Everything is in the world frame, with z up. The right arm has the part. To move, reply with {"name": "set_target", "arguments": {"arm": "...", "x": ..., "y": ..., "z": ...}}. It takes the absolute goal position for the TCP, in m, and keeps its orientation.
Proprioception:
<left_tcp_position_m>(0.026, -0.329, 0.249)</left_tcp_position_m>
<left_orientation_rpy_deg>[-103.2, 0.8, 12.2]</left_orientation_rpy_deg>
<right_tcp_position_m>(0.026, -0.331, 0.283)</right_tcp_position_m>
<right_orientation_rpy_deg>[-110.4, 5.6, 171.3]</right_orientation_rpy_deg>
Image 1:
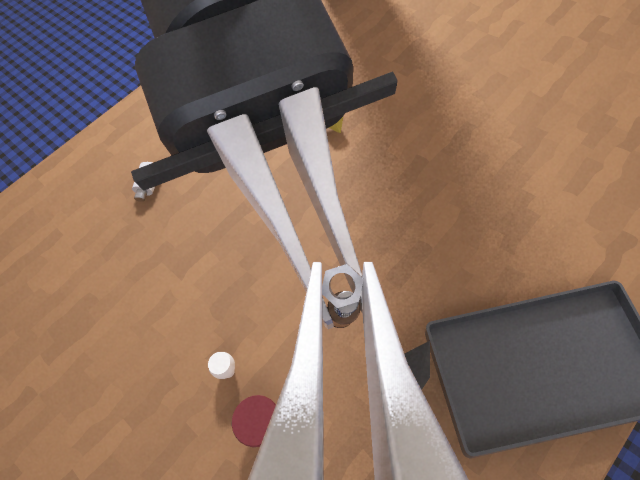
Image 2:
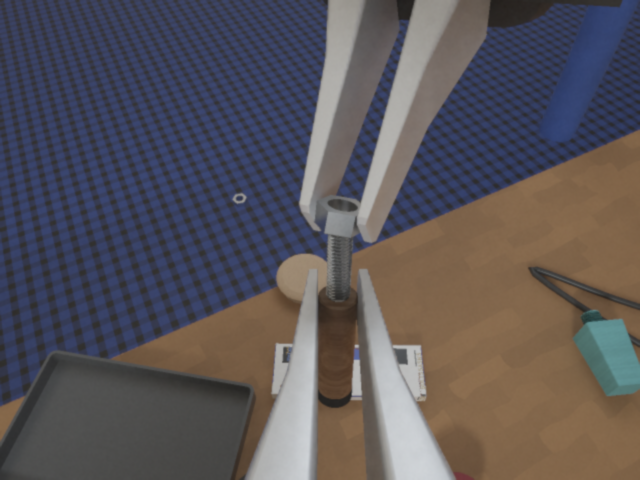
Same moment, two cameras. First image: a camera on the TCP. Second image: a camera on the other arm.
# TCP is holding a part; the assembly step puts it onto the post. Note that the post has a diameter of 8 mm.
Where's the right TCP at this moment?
(0.026, -0.331, 0.283)
